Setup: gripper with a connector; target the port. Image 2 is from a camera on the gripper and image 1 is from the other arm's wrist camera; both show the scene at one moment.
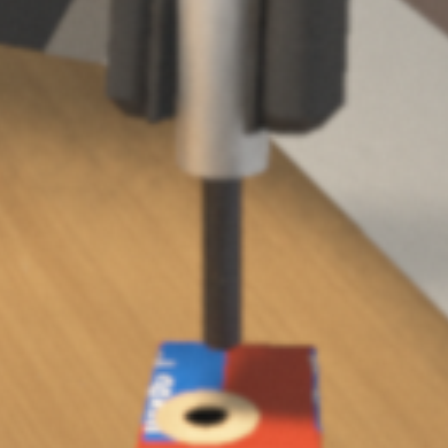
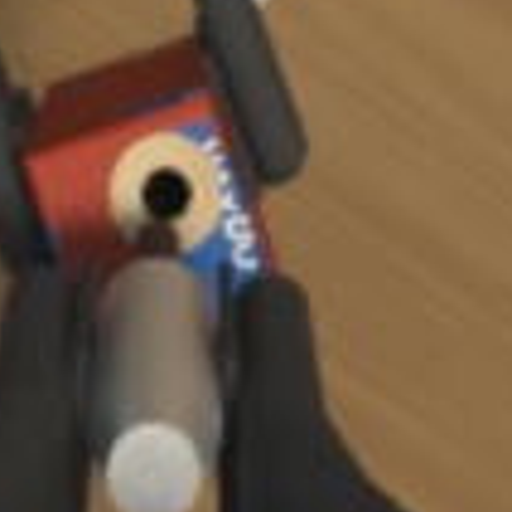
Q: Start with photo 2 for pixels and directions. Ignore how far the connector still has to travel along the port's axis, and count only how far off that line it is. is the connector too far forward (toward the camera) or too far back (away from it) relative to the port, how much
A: too far back, 2.2 mm
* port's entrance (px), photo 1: (206, 416)
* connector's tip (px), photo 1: (221, 345)
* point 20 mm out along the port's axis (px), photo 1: (207, 212)
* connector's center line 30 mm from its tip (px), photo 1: (223, 40)
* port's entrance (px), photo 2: (166, 194)
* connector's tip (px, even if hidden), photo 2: (158, 242)
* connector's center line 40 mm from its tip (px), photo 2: (154, 447)
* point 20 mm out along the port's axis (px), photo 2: (165, 269)
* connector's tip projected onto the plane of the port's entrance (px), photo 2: (158, 220)
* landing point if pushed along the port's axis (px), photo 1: (221, 407)
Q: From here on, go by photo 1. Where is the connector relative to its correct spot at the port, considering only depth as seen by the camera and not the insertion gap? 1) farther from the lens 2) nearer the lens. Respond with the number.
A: 1
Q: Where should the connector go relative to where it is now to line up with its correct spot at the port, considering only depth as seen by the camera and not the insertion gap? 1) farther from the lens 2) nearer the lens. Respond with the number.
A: 2
